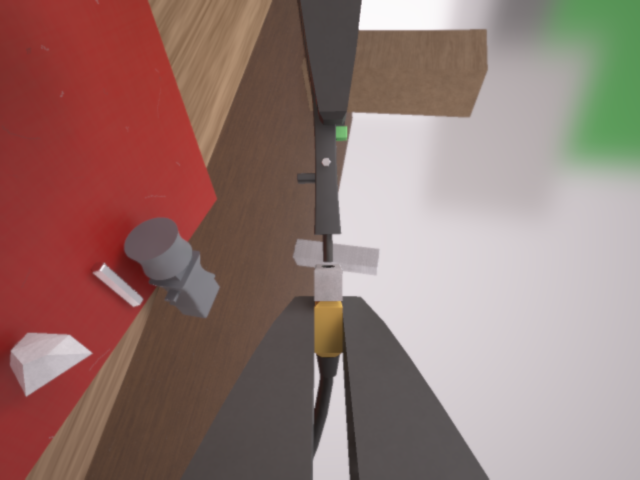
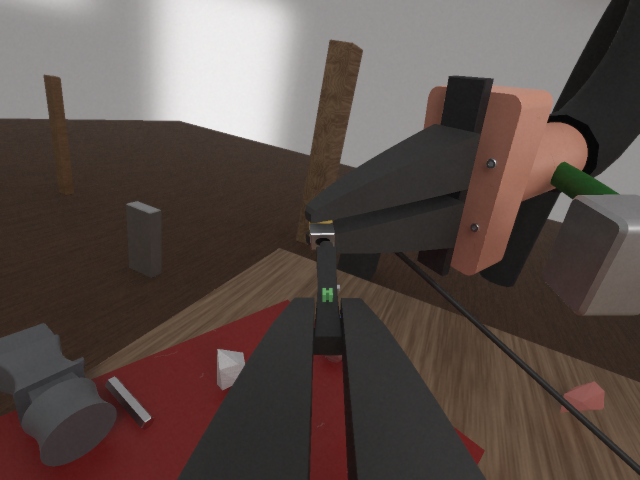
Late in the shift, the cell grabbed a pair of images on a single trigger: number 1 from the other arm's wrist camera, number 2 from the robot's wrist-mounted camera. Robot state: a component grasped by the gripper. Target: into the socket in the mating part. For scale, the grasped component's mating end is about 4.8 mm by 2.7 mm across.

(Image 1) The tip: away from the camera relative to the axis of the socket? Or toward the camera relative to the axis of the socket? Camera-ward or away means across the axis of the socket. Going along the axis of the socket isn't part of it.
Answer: toward

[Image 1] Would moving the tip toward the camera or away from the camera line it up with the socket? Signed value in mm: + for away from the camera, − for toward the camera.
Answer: 1.3

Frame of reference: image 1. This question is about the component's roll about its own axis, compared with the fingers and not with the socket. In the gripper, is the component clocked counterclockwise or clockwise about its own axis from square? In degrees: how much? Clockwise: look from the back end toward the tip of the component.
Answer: 1 degree counterclockwise
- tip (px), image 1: (328, 261)
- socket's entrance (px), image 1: (328, 266)
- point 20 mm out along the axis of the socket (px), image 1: (328, 192)
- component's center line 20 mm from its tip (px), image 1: (326, 187)
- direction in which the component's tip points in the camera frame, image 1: [0.02, 1.00, -0.01]
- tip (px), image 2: (326, 243)
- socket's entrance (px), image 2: (322, 241)
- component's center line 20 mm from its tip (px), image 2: (326, 276)
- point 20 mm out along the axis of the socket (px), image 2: (326, 272)
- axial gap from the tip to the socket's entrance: 1.4 mm
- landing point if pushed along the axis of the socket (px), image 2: (326, 241)
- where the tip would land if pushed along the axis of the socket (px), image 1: (328, 266)
